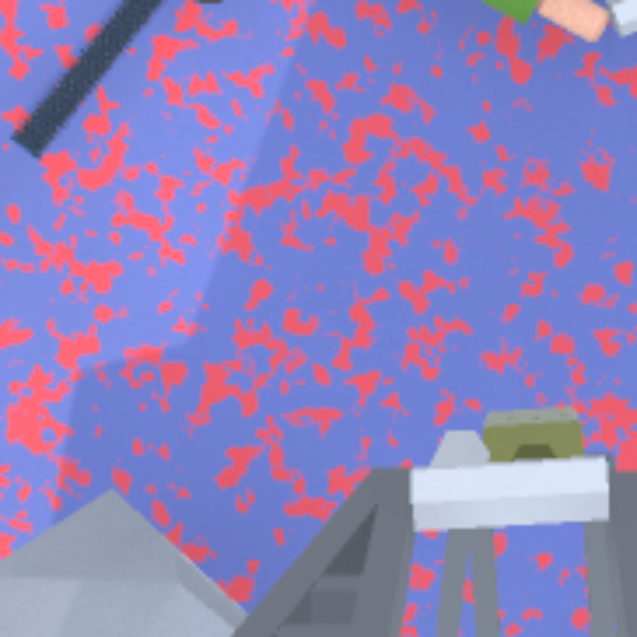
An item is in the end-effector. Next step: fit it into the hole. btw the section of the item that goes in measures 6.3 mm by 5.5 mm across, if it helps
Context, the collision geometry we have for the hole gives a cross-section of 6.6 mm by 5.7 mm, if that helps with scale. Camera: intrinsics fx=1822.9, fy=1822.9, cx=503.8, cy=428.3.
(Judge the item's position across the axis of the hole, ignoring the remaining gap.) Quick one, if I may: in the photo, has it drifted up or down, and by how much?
Up, 2.2 mm
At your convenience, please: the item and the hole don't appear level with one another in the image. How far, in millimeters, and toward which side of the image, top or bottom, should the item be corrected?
Toward the bottom, 2.2 mm
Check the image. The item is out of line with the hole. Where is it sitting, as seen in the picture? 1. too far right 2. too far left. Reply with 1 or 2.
2
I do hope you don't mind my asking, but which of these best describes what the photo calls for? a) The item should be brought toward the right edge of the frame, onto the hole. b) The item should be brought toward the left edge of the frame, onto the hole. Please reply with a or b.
a
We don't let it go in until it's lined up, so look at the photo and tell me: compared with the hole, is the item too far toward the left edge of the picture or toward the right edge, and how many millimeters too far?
Toward the left edge, 8.3 mm
